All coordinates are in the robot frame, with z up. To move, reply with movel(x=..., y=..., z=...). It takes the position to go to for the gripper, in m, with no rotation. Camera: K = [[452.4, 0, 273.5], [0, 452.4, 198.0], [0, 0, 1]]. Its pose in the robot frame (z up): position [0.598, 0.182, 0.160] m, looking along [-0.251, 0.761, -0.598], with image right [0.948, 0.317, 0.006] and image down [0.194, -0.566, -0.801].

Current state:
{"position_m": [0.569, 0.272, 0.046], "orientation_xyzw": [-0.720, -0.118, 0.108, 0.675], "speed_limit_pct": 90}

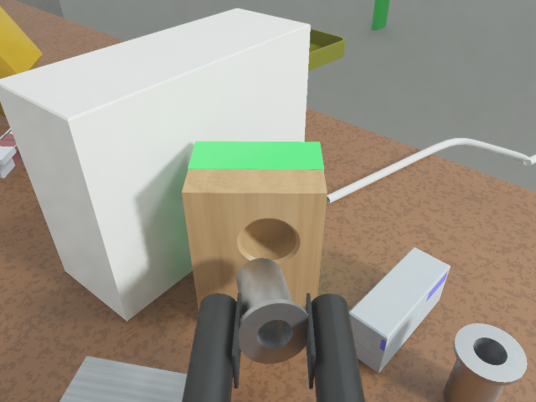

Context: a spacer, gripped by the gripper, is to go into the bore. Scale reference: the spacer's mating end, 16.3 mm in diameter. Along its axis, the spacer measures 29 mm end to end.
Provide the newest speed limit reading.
90%
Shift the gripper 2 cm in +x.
movel(x=0.589, y=0.272, z=0.046)
